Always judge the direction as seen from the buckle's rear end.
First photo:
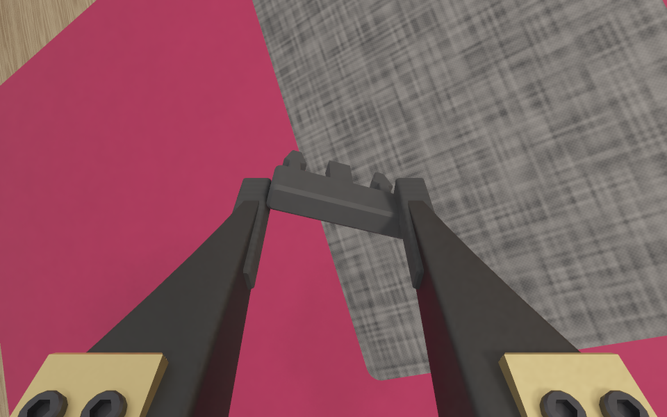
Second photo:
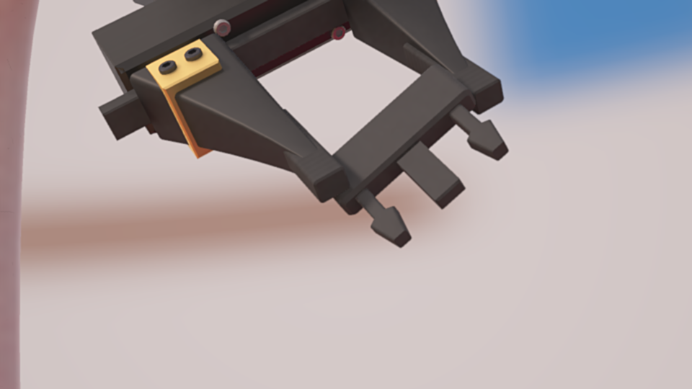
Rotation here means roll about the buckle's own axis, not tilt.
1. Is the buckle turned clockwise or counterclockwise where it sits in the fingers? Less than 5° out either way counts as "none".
clockwise
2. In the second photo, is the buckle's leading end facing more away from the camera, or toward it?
toward
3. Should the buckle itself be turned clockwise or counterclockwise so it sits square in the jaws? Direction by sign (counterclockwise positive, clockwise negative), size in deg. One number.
+17
